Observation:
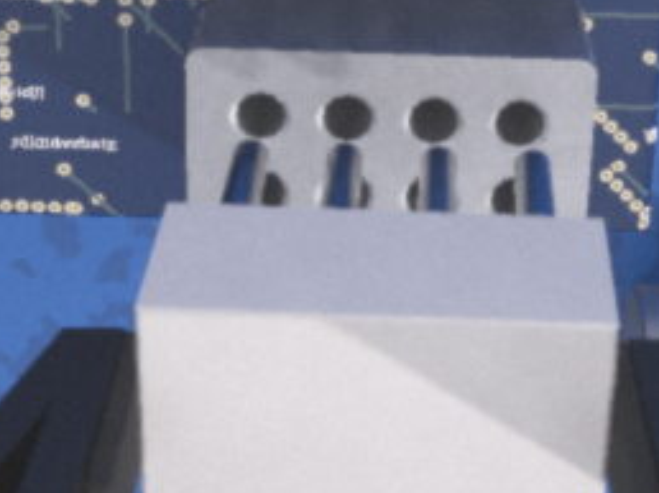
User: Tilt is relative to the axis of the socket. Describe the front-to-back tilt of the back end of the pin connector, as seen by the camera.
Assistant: Leaning away from the camera

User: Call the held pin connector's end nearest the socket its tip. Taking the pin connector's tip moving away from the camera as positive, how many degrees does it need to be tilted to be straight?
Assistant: 2°

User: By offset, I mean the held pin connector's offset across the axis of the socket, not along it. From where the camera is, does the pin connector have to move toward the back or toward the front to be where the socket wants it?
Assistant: back
